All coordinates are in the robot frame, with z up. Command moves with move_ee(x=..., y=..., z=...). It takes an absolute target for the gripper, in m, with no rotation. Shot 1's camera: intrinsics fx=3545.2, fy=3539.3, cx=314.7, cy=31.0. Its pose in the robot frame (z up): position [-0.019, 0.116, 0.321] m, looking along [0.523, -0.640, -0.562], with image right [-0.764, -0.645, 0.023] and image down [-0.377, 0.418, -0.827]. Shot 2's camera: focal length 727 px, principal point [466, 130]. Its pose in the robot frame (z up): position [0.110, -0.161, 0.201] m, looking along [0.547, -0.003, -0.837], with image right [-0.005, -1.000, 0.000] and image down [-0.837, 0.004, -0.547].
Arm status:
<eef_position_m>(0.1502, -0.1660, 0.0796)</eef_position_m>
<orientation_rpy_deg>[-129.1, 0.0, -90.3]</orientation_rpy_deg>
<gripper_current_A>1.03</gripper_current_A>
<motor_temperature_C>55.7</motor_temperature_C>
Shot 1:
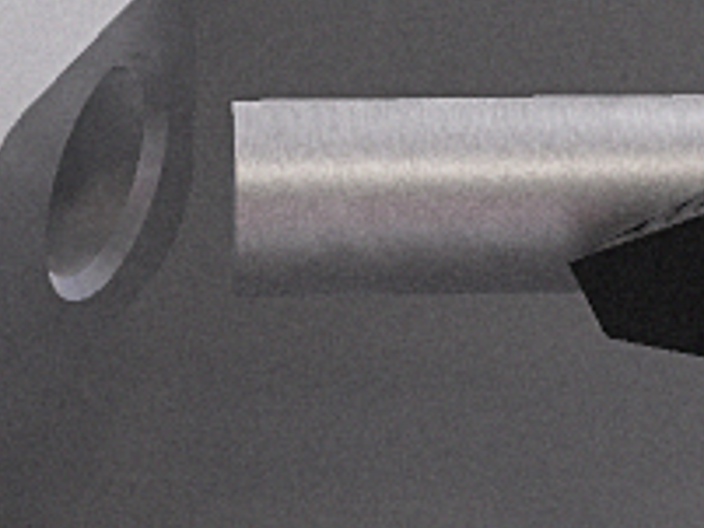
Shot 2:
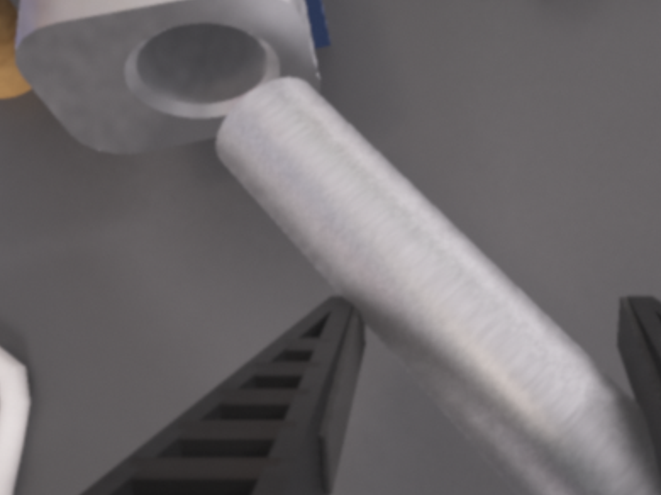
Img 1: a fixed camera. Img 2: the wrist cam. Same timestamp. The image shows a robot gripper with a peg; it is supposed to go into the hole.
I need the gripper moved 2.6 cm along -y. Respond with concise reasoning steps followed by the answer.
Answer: Now at (0.1502, -0.1660, 0.0796)
Move by (0.0000, -0.0260, 0.0000)
x: 0.1502 + 0.0000 = 0.1502
y: -0.1660 - 0.0260 = -0.1920
z: 0.0796 + 0.0000 = 0.0796
So: move_ee(x=0.1502, y=-0.1920, z=0.0796)
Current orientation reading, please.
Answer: [-129.1, 0.0, -90.3]
